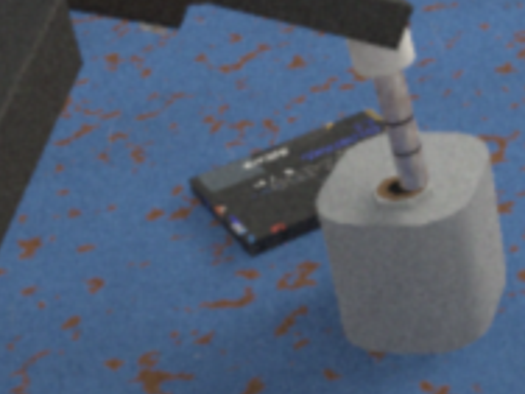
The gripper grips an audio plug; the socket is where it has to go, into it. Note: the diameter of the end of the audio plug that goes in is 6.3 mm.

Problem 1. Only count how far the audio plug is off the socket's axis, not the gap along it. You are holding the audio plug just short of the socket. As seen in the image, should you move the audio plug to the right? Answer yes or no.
No

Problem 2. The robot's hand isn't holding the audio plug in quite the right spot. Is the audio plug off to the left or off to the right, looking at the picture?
It's off to the right.

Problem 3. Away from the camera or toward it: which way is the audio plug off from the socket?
toward

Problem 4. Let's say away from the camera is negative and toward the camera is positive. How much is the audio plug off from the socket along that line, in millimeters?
+5 mm

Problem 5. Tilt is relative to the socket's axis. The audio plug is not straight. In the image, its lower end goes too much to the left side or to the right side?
right

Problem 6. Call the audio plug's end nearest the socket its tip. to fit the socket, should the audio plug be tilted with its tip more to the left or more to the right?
left

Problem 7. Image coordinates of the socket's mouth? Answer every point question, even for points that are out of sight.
[401, 187]

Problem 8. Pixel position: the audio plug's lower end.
[415, 184]

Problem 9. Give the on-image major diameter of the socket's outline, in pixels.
31 px

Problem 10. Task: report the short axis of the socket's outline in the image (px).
16 px

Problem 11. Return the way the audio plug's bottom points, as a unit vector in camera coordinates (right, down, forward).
[0.17, 0.85, 0.49]

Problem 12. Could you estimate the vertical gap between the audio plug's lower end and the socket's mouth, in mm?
3 mm

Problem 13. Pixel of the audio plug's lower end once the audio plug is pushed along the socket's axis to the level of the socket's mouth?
[417, 195]
